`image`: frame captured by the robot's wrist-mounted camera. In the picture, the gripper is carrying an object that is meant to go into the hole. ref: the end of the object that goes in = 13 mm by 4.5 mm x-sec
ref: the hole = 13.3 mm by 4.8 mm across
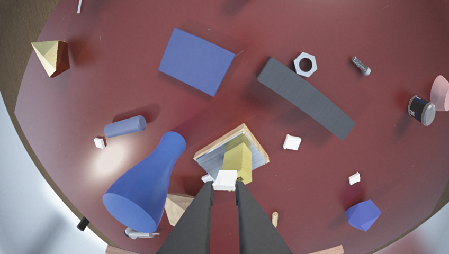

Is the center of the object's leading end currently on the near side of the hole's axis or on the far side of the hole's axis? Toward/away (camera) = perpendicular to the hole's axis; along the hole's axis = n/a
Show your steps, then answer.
Leading end at [228, 172], hole at [235, 181]
Gap along the axis ≈ 7.0 mm
Pushed straight in, it lands at [229, 166]
Its miss has a component of 14.1 px to the near side
Scale that way ≈ 0.95 px/mm
Offset = 14.1 / 0.95 = 14.8 mm
=> Near side
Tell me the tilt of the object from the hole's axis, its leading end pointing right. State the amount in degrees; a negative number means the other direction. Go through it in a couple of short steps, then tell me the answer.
Leading end at [228, 172]
10 mm back along its center line: [225, 182]
If it were straight, that would be at [226, 182]
The difference has a component of 1.6 px left
At about 1.48 px/mm, that's 1.6 / 1.48 = 1.1 mm
Its rear end leans asin(1.1 / 10) = 6° that way, so its leading end points right
=> 6
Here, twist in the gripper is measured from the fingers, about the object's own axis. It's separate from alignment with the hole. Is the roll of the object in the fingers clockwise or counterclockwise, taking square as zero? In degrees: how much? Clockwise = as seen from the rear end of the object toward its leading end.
13° counterclockwise
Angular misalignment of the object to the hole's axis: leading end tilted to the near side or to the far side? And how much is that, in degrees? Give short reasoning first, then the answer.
If it were straight, the object would be seen about 41° from end-on
It's seen about 46° from end-on
Its rear end leans 46 - 41 = 5° to the far side, so its leading end points to the near side
=> 5° to the near side
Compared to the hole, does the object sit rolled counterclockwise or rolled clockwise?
Clockwise
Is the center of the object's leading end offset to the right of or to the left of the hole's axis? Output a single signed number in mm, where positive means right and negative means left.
-6.1
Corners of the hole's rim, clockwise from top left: [227, 182], [240, 176], [244, 179], [230, 186]
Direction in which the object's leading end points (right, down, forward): [0.23, -0.50, 0.84]
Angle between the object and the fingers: 14°
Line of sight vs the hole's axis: 44°
